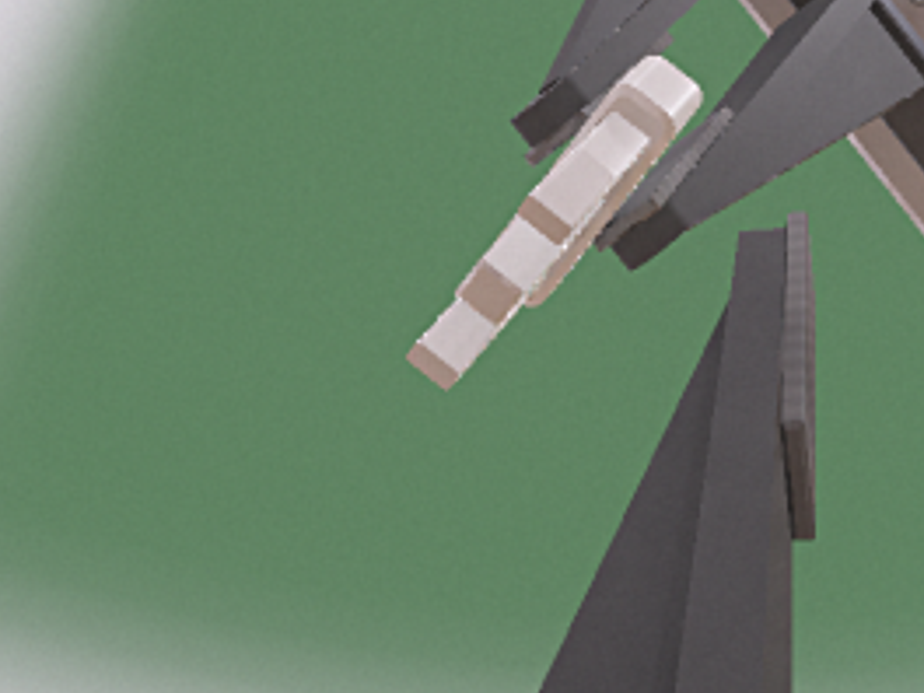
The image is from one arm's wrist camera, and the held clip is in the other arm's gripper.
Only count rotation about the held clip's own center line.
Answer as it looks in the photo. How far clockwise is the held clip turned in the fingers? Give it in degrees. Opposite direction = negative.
-14
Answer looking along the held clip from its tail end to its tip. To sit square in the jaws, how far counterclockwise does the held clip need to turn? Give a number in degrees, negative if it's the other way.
14
